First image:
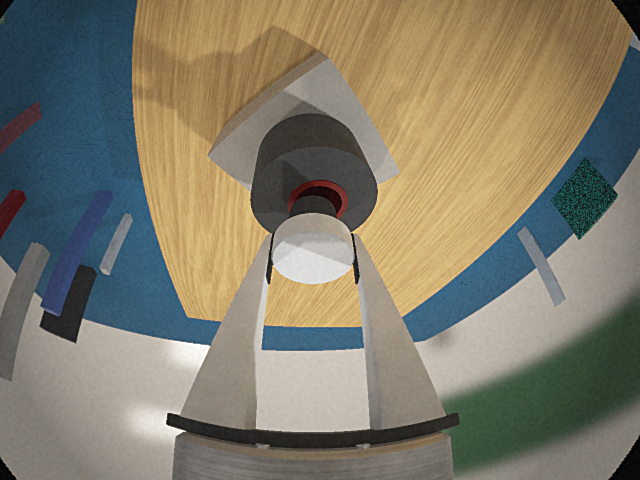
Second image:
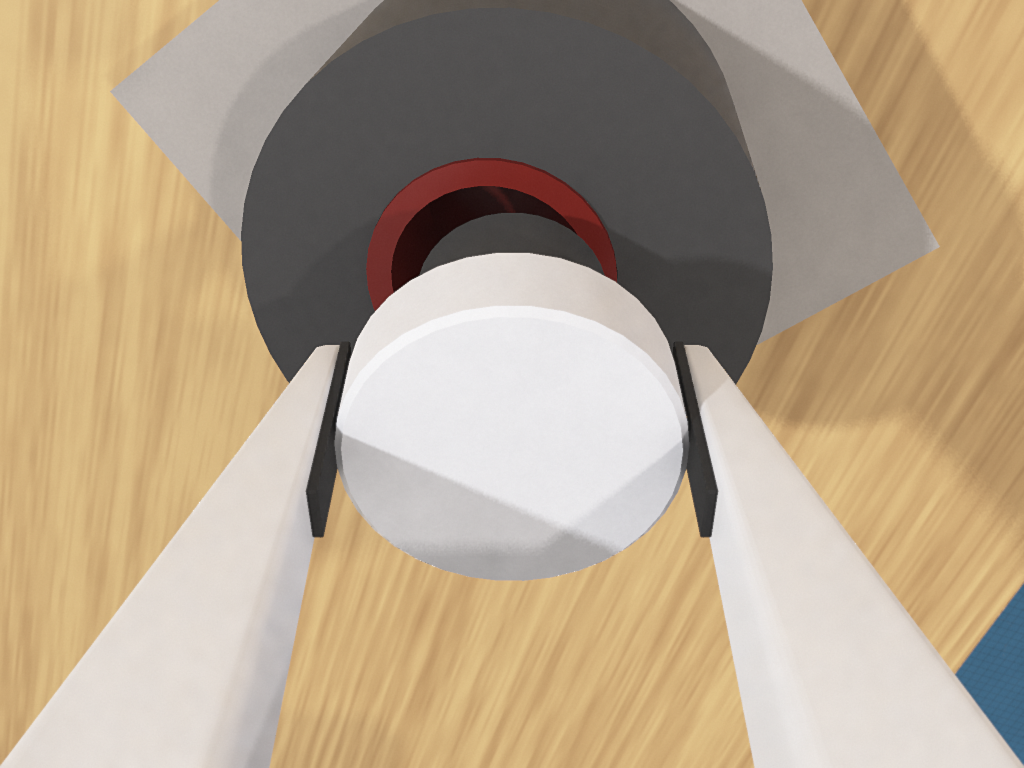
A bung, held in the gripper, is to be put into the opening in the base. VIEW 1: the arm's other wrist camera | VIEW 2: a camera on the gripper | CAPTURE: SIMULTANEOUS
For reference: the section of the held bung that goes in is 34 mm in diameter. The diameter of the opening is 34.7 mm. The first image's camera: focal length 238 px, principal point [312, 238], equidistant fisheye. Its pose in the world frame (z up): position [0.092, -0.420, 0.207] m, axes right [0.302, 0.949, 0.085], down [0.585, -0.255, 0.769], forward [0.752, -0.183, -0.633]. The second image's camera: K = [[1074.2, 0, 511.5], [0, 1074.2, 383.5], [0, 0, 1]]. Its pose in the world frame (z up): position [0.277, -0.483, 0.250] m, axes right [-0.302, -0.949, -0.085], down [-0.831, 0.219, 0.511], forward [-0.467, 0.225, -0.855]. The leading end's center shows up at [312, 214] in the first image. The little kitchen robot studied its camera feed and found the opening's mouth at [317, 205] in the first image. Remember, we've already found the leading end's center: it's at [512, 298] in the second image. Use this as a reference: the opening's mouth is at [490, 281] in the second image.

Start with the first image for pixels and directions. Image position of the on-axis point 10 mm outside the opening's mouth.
[319, 215]
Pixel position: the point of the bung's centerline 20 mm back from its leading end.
[312, 234]
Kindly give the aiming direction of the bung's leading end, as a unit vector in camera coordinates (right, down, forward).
[0.00, -0.72, 0.70]
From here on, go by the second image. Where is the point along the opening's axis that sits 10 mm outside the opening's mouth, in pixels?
[484, 307]
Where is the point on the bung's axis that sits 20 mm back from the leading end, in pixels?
[512, 368]
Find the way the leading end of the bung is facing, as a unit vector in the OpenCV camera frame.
[0.00, -0.58, 0.81]
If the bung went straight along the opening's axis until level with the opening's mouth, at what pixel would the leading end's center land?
[515, 278]
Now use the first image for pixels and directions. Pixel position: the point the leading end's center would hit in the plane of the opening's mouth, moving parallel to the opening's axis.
[311, 206]
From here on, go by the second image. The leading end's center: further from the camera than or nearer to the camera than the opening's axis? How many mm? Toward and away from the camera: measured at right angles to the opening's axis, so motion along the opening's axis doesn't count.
nearer, 2 mm
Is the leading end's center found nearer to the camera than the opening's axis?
yes
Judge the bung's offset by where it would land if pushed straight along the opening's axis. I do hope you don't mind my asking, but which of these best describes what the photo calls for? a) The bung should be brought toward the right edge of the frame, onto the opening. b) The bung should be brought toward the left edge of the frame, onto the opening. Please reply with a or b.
b
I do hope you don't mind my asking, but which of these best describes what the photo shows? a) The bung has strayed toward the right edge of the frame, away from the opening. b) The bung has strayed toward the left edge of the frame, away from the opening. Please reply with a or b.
a
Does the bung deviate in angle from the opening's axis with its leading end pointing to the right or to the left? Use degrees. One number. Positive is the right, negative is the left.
-6
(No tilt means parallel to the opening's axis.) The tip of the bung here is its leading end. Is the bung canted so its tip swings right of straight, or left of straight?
Left
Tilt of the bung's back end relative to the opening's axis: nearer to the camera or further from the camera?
further
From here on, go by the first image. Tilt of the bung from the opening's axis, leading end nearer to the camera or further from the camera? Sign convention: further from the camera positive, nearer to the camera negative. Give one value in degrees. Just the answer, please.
5
